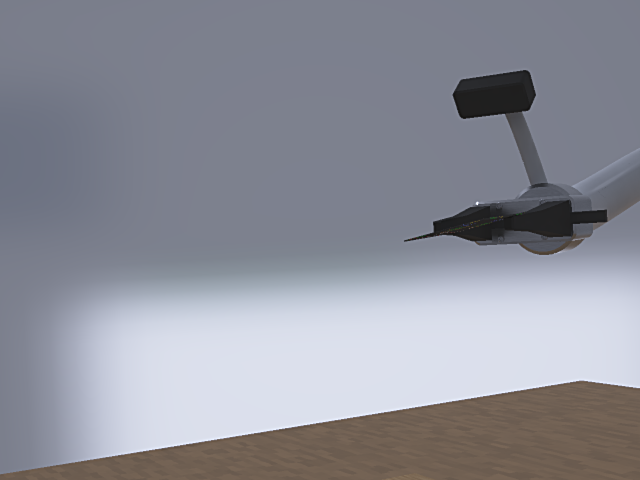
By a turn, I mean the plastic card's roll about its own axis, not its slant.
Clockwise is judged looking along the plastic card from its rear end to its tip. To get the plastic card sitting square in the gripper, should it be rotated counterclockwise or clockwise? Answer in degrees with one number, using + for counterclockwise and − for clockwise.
11.1
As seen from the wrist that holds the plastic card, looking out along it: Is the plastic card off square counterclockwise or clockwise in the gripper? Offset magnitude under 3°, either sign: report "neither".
Clockwise
